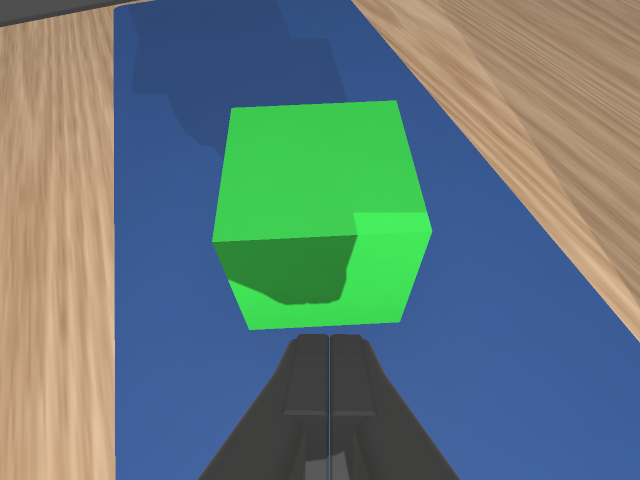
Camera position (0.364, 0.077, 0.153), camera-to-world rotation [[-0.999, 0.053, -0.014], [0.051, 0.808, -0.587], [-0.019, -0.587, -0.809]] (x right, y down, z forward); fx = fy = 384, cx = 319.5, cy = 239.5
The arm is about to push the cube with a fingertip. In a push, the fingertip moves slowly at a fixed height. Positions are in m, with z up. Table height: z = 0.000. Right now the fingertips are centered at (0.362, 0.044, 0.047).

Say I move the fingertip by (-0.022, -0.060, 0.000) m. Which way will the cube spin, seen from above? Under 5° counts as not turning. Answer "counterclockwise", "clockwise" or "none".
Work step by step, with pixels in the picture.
The push goes from (329, 369) to (378, 202).
In the picture, it goes mostly up.
The center of mass is at (319, 220). Projected to the push's height, it's at (318, 195).
The push's line passes right of the center of mass.
Pushing up, right of the center of mass, turns it counterclockwise.
Answer: counterclockwise

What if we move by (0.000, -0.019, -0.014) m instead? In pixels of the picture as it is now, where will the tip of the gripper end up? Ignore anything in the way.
(325, 326)

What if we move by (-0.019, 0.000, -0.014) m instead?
(392, 380)

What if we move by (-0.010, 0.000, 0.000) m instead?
(366, 367)

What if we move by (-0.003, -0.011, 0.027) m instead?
(339, 284)

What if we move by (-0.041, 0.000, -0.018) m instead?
(459, 380)

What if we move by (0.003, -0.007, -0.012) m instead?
(317, 358)
